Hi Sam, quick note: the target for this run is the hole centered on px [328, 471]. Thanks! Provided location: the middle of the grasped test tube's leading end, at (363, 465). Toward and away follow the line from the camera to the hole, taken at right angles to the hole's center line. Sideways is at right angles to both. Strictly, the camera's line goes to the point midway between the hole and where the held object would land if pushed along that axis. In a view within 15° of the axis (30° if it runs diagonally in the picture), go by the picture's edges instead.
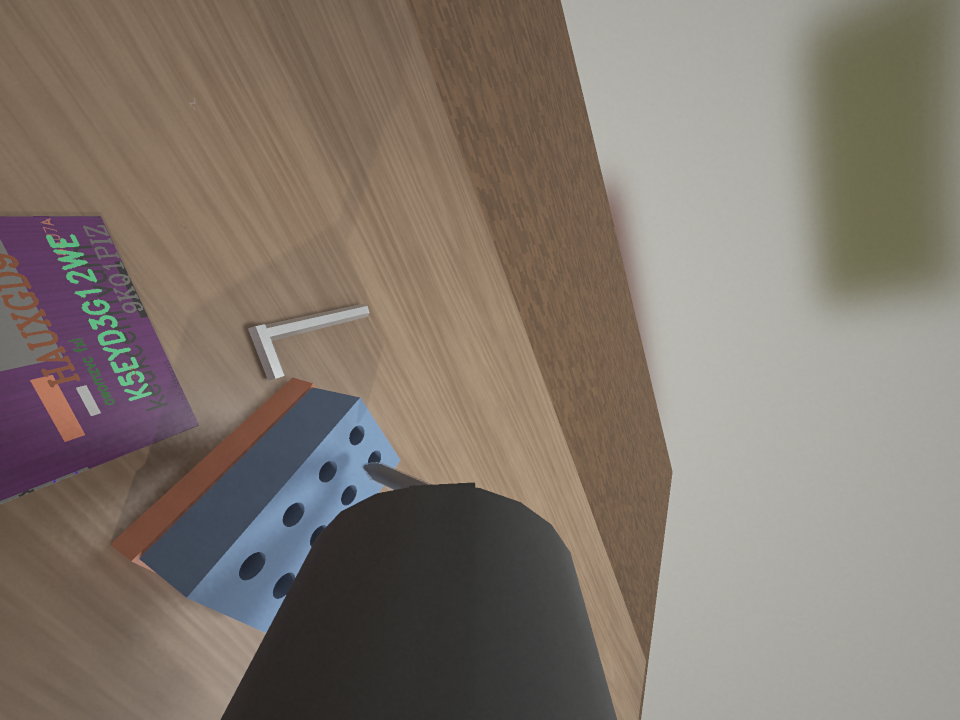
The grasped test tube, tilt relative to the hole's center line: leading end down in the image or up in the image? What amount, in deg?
4 degrees up
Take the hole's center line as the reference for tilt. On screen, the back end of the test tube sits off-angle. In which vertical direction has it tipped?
Down
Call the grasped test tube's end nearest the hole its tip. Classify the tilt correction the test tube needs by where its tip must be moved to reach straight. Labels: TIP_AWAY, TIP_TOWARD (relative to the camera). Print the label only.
TIP_AWAY
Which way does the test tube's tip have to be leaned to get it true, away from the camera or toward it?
Away
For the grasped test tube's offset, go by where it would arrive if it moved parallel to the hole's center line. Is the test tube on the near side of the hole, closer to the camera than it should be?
No
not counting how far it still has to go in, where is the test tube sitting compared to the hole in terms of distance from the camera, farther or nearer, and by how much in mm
farther, 7 mm
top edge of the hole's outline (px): (333, 461)
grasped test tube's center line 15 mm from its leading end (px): (390, 477)
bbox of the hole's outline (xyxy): [318, 460, 336, 482]
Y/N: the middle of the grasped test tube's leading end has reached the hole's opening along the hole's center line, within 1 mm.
no
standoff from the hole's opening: 11 mm
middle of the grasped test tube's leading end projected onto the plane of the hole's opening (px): (345, 459)
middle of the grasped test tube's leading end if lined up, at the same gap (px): (346, 478)
